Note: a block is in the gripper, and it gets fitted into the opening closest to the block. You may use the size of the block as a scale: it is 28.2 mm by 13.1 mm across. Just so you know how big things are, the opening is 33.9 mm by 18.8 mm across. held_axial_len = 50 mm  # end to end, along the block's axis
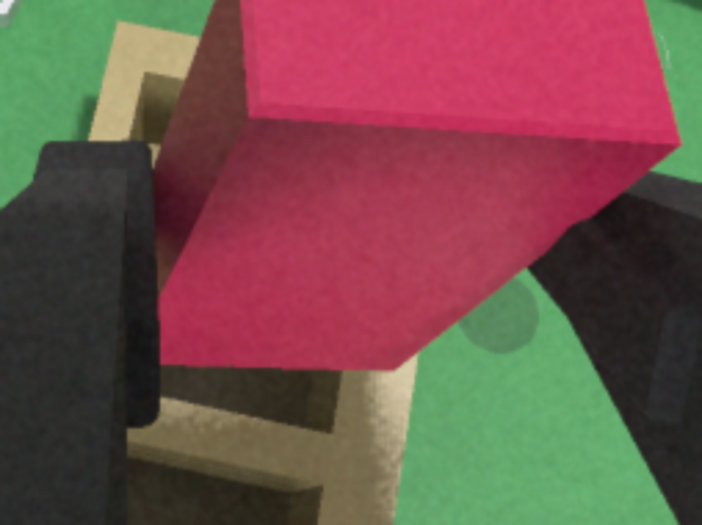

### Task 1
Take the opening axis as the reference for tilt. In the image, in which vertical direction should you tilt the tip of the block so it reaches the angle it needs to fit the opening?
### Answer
Up
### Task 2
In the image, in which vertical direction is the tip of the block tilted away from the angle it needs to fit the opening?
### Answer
Down
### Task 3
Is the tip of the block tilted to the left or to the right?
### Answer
The tip is tilted to the left.
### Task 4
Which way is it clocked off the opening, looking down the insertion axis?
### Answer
Counterclockwise
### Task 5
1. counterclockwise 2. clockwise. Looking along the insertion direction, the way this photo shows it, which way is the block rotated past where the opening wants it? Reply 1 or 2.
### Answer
1
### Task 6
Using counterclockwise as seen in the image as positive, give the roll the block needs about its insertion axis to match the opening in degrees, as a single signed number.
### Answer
-13
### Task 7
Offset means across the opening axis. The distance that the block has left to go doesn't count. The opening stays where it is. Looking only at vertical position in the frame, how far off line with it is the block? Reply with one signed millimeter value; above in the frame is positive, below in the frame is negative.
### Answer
-2 mm
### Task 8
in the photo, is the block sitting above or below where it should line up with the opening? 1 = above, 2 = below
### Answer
2
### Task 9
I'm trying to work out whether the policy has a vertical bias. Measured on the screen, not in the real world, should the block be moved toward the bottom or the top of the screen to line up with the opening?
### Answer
Top
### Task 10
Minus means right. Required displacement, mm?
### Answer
2 mm
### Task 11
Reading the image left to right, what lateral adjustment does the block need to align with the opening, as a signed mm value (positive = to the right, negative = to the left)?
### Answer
-2 mm
